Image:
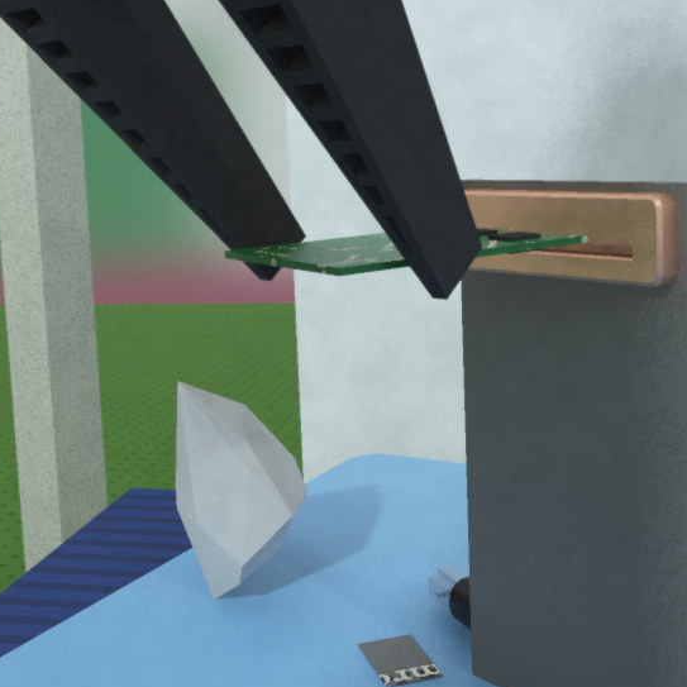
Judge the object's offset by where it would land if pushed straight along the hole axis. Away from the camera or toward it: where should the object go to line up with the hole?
Away from it
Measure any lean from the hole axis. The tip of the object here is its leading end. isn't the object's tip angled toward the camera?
yes
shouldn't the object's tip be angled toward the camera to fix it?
no
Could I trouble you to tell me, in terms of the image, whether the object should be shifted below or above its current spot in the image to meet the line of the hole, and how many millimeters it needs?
Below, 5 mm
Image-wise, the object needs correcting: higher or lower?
Lower
